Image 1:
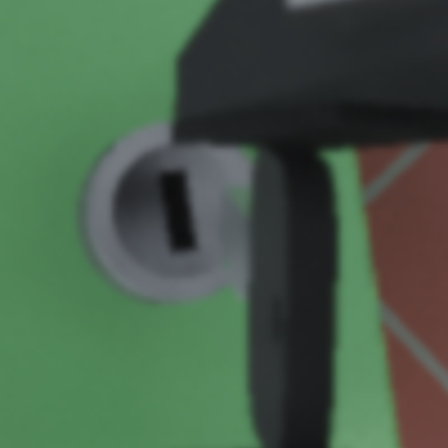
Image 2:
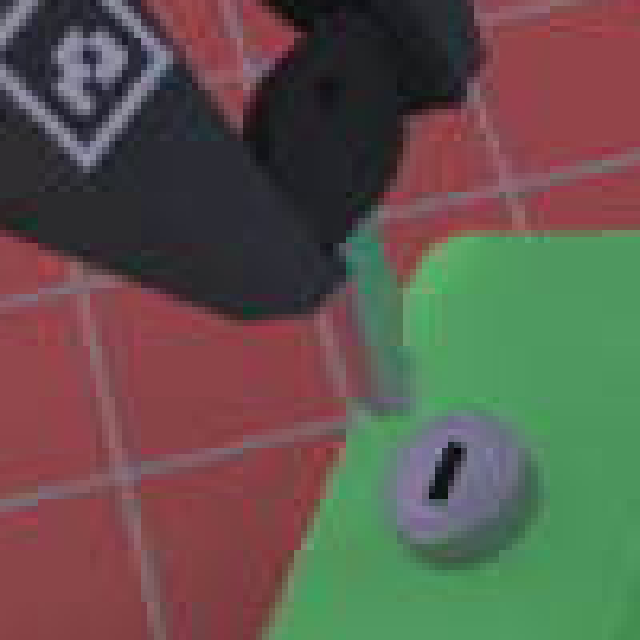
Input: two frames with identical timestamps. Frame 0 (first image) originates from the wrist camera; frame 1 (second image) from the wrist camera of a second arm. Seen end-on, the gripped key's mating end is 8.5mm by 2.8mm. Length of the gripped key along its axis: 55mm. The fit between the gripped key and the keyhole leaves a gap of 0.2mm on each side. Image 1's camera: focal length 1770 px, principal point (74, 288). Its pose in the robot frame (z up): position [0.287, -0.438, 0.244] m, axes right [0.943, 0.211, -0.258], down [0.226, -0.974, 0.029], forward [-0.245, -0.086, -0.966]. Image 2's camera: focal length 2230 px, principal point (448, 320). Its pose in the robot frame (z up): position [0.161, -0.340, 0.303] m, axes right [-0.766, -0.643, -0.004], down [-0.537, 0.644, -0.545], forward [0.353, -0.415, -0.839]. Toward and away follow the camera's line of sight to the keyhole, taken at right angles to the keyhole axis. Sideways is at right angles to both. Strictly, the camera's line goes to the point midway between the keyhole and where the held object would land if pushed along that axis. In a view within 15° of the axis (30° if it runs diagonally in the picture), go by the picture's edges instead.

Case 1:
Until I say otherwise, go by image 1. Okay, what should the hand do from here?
Tilt the gripped key's back end 8° right and 12° up in the image, pivoting on its tip. Turn it 8° counterclockwise, as seen from its back end. Shift the gripped key 3 mm left and 2 mm up in the image. Then push it straight in.
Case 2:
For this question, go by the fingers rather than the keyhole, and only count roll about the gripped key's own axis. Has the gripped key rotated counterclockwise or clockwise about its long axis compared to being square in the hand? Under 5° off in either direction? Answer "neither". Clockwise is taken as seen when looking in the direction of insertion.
neither
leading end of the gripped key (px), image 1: (231, 223)
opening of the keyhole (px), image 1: (178, 211)
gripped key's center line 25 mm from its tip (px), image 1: (261, 264)
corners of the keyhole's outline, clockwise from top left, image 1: (157, 171), (186, 167), (198, 250), (170, 254)
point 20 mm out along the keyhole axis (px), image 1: (224, 194)
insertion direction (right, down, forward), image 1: [-0.16, 0.03, 0.99]
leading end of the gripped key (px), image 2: (400, 410)
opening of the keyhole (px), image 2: (446, 472)
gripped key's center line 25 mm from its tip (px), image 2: (359, 258)
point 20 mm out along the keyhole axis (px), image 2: (379, 379)
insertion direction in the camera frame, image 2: [0.40, 0.61, 0.69]
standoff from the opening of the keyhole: 10 mm
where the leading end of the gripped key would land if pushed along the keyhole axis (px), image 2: (432, 455)
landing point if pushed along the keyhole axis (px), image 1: (208, 230)
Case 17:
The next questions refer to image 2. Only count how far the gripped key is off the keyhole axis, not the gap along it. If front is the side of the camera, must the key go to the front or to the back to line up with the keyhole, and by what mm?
To the front, 4 mm.
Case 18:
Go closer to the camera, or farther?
Closer.
